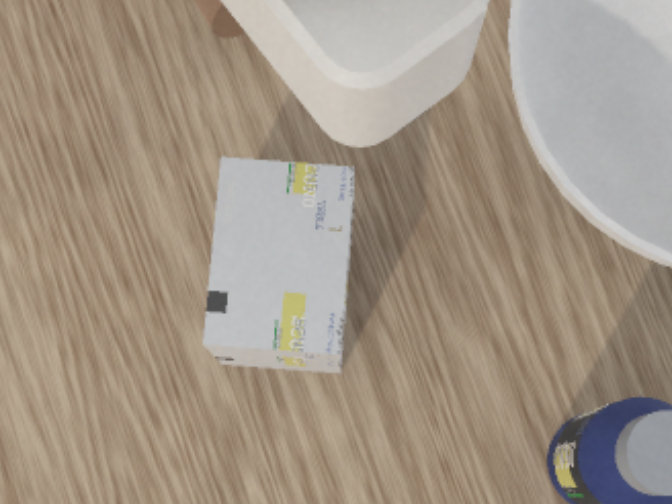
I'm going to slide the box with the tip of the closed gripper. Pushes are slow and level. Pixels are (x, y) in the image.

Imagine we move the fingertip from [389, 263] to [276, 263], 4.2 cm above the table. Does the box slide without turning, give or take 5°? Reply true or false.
true
